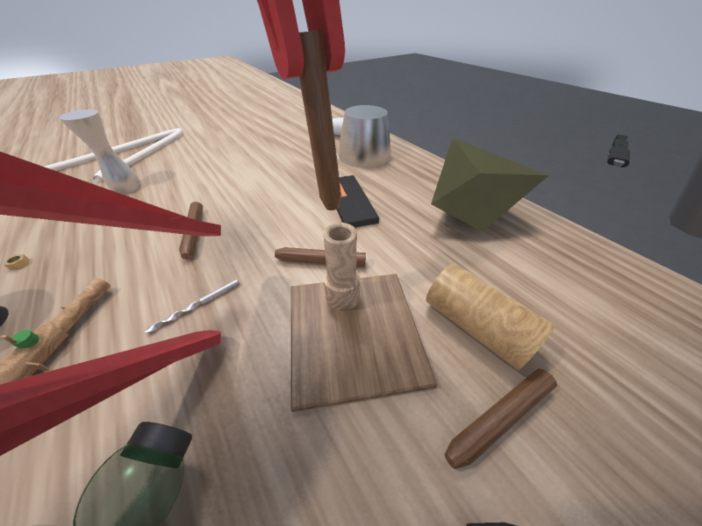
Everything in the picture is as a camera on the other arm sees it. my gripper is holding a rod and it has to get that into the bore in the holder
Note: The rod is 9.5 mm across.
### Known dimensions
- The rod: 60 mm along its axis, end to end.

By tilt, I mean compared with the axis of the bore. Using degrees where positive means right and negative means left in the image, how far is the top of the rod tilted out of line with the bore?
-4°

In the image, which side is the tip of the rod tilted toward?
Right

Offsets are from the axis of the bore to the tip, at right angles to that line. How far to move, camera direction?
7 mm toward the camera.

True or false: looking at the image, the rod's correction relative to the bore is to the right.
True

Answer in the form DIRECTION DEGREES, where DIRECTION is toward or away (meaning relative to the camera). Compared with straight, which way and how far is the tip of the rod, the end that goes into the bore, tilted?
toward 7
